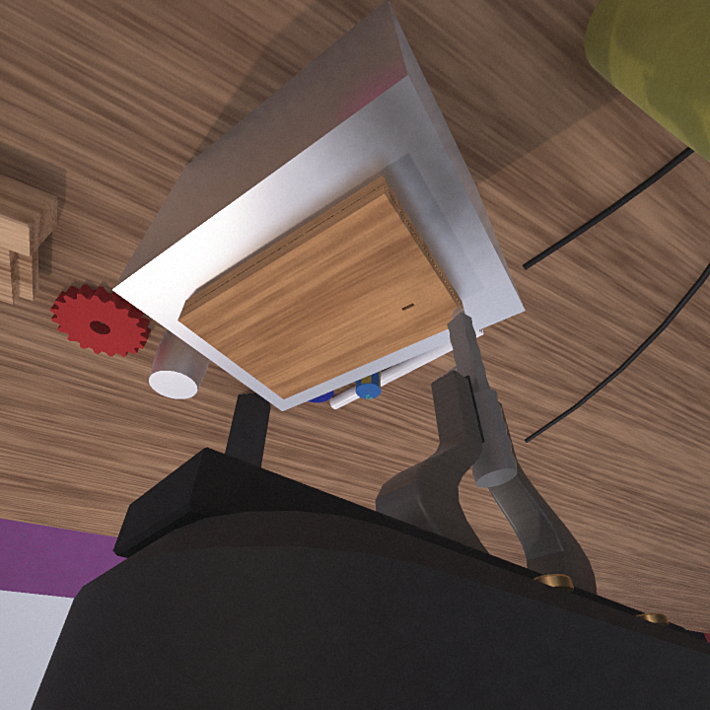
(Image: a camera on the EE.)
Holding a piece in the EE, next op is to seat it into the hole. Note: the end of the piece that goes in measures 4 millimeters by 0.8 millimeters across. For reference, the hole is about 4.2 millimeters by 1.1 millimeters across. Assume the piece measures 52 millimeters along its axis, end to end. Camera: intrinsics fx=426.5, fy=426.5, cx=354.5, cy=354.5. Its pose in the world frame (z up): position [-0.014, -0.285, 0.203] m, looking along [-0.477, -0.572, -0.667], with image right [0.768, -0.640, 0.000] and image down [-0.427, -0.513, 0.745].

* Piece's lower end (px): (456, 308)
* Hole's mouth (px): (408, 307)
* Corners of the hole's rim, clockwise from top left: (401, 308), (413, 303), (414, 305), (403, 311)
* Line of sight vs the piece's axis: 44°
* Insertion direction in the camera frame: [0.00, -0.75, 0.67]
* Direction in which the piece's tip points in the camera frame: [0.00, -0.74, 0.67]
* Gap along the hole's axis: 9.0 mm
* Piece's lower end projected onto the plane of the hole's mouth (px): (451, 289)
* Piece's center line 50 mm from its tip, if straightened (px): (493, 467)

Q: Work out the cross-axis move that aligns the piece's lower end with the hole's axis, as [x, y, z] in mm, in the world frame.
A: [-14.4, 2.3, 0.0]

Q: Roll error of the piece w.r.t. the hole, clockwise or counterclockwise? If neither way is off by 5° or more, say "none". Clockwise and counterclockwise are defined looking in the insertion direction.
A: Counterclockwise

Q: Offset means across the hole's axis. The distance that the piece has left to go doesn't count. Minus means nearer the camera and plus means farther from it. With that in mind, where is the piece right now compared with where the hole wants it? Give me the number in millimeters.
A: -3.9 mm

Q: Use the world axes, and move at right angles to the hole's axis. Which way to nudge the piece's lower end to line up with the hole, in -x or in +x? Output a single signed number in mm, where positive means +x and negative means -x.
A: -14.4

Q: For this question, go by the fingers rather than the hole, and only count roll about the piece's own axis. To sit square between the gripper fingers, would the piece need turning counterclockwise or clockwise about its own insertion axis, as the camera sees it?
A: Clockwise

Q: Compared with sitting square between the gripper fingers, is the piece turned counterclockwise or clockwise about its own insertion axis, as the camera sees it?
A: Counterclockwise

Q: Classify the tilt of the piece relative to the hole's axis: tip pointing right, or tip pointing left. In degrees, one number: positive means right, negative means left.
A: 0
